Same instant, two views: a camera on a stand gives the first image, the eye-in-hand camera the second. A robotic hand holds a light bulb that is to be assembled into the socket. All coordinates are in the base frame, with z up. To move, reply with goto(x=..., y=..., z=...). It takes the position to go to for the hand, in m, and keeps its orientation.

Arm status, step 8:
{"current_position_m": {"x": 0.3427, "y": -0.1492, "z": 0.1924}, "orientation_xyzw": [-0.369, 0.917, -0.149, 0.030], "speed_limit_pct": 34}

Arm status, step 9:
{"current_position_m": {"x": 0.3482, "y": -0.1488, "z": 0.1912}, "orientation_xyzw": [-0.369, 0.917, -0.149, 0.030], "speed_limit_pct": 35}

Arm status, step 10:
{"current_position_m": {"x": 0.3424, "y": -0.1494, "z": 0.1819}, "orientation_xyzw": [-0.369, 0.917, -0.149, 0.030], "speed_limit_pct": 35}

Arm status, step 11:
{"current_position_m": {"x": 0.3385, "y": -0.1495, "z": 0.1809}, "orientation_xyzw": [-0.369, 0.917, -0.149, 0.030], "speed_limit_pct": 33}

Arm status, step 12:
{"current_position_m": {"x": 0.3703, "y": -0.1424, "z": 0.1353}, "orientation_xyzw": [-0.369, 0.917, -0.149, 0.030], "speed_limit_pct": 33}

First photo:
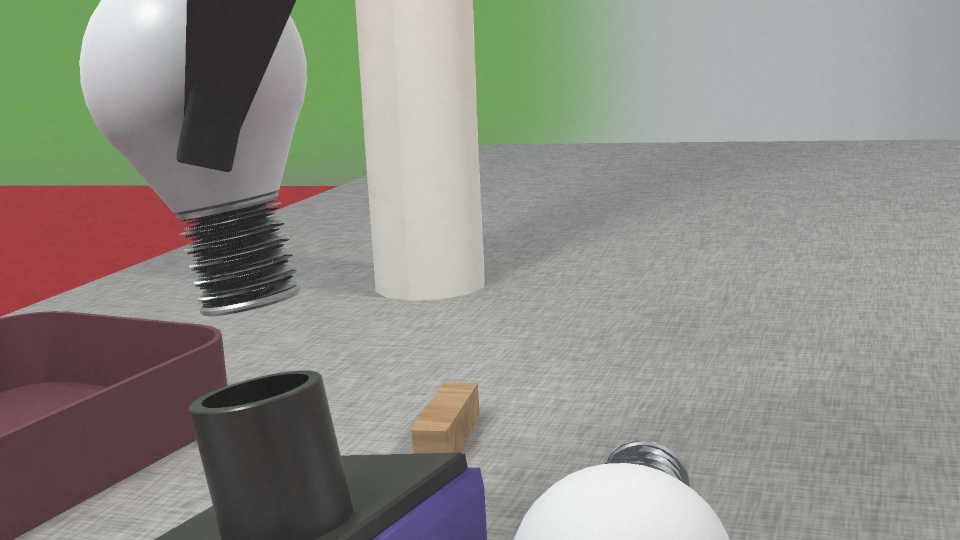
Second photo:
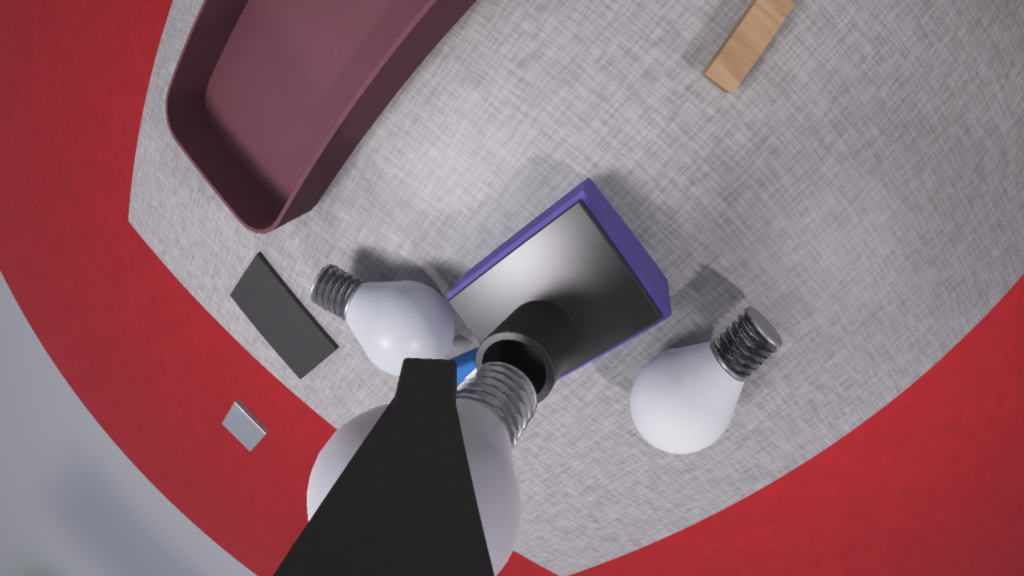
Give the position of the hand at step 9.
{"x": 0.3482, "y": -0.1488, "z": 0.1912}
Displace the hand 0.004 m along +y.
goto(x=0.3703, y=-0.1384, z=0.1353)
